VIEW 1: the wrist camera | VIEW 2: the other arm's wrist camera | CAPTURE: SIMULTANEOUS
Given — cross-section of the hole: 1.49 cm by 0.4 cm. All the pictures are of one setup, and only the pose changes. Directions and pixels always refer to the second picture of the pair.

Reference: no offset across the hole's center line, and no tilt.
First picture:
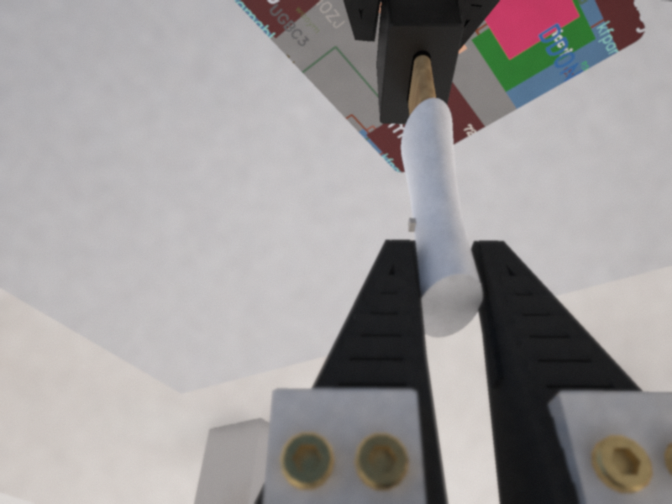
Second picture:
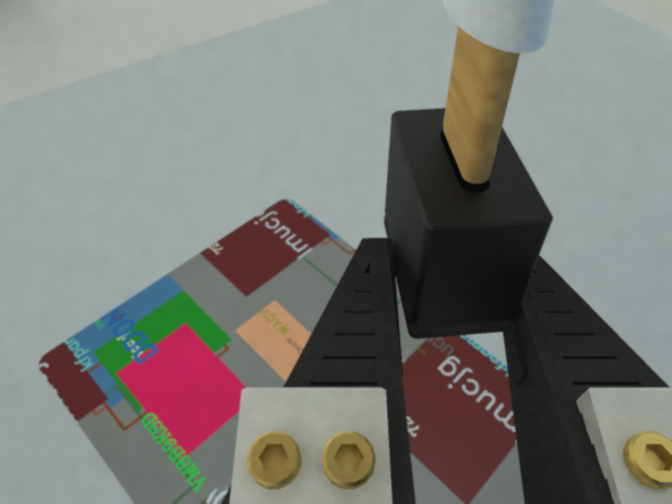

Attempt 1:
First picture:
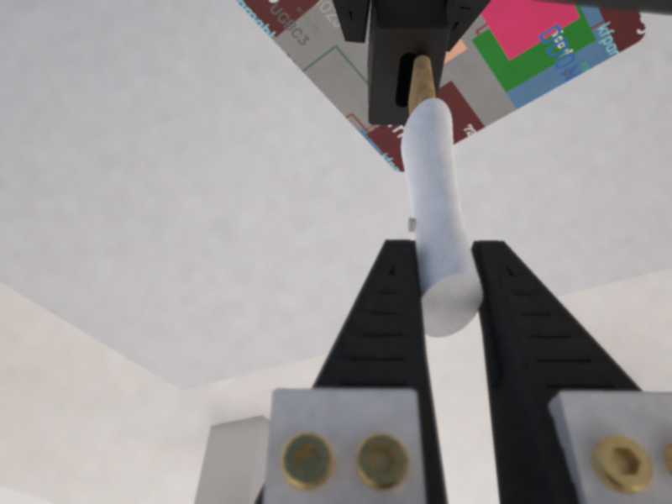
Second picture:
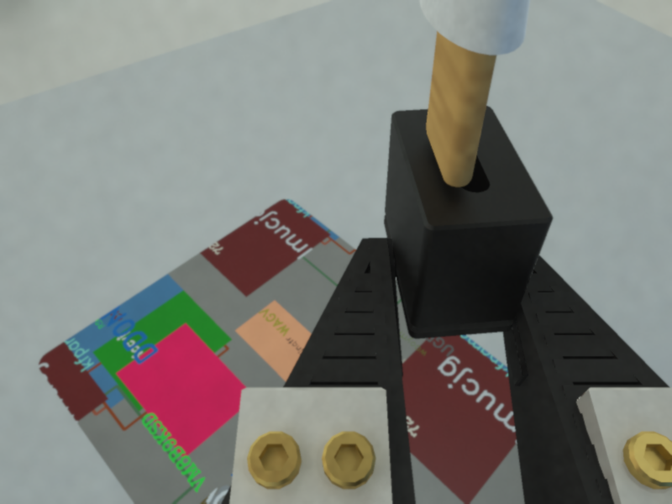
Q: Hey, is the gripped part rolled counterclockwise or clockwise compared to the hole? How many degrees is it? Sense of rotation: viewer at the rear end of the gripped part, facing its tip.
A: 0°
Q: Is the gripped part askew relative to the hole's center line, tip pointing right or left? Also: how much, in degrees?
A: right, 1°

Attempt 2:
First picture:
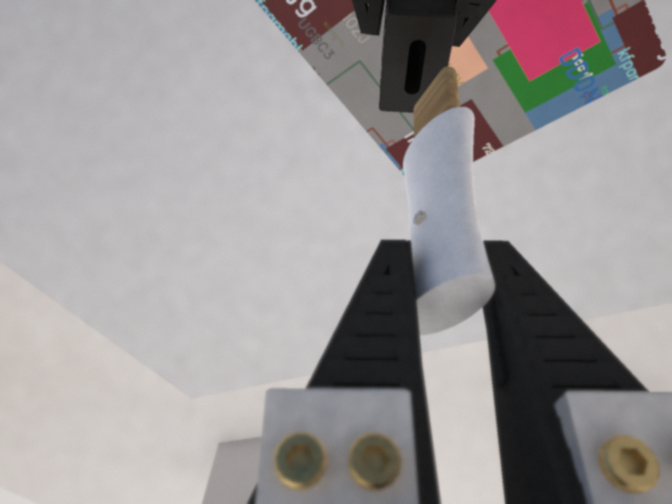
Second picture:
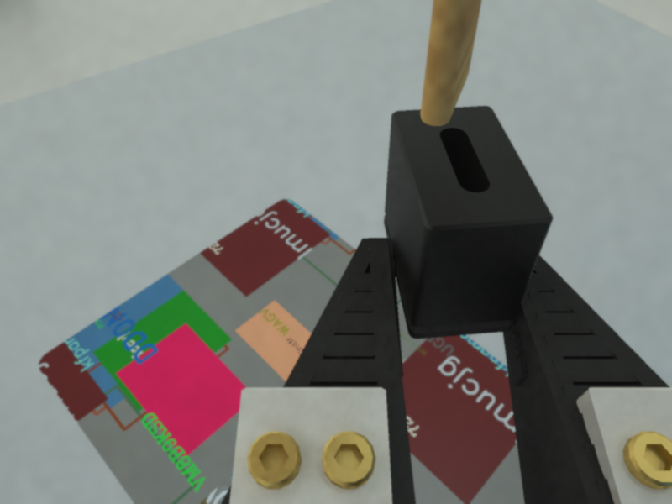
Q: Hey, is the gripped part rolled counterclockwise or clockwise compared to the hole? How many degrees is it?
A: clockwise, 26°
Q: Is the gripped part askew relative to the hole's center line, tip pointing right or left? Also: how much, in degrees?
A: 0°

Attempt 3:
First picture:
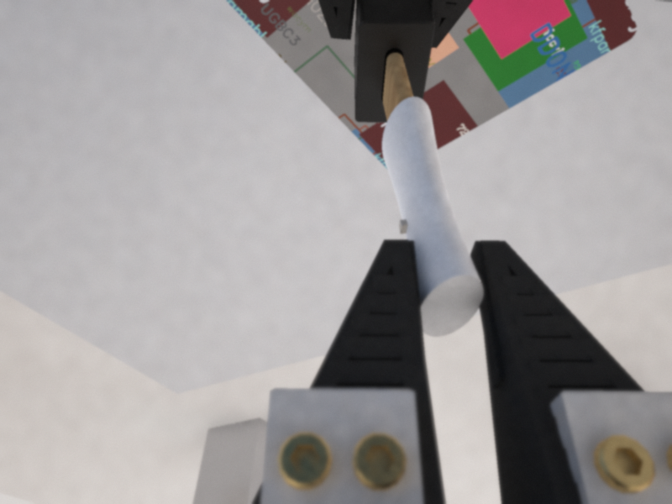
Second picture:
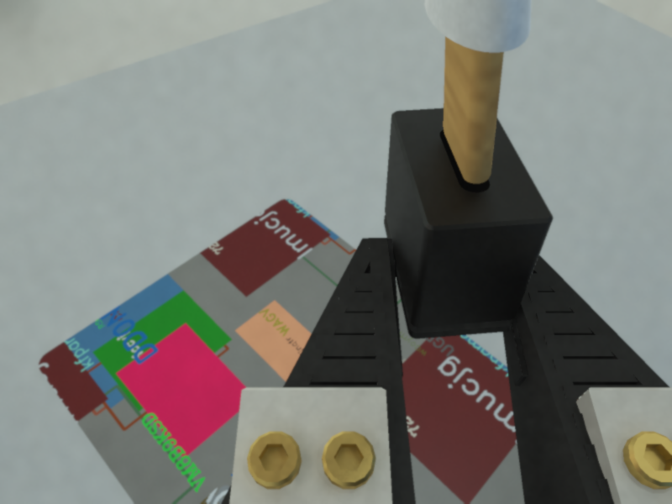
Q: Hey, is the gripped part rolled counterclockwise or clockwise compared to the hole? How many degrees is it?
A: 0°
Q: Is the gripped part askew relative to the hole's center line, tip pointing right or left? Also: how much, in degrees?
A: right, 6°

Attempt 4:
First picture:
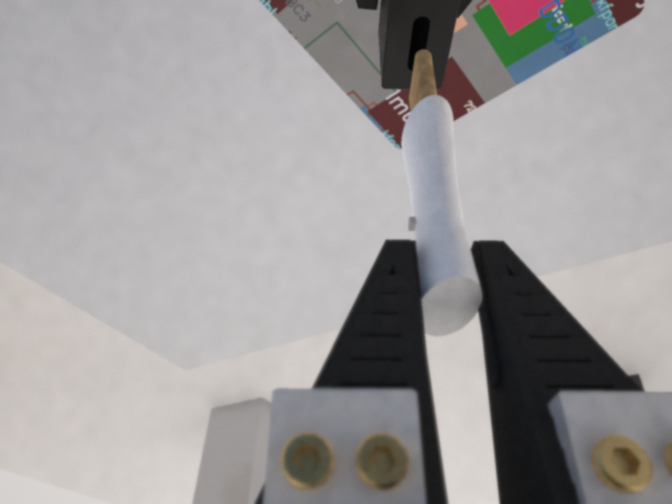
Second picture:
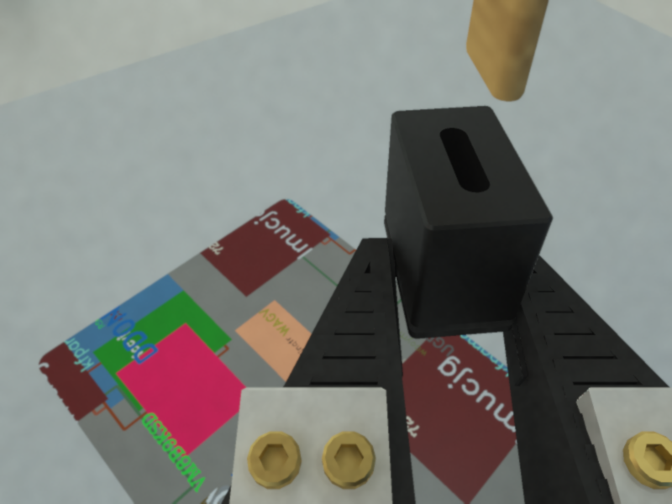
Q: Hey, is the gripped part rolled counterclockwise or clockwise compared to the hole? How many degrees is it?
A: 0°
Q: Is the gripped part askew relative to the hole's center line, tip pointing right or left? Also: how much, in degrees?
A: 0°

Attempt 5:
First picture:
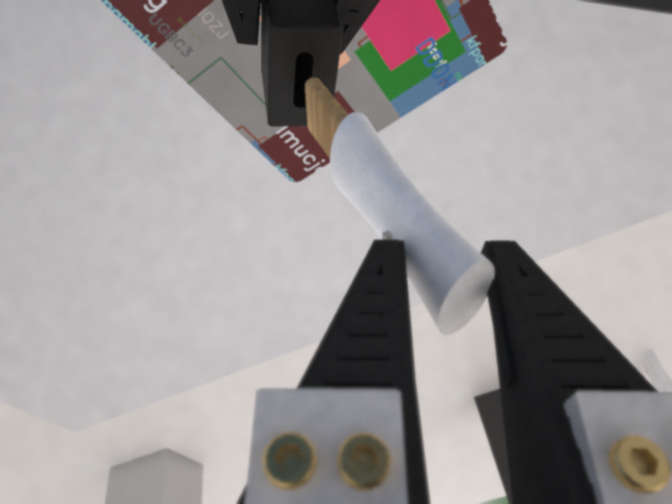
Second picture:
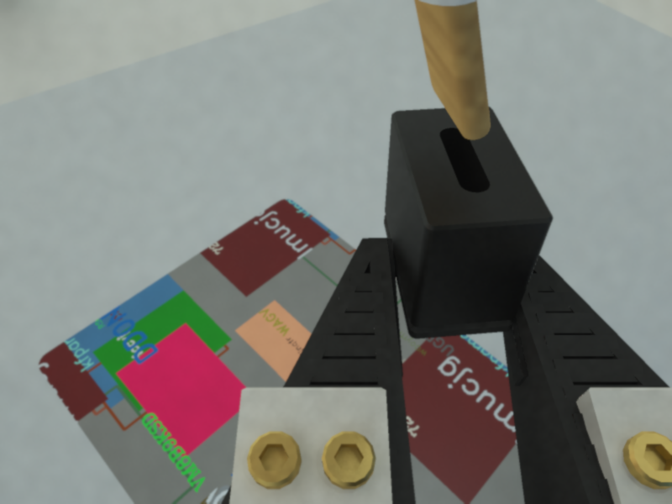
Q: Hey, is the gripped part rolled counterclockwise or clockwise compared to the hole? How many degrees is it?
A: counterclockwise, 7°
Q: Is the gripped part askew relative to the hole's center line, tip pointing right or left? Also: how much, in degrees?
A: right, 15°
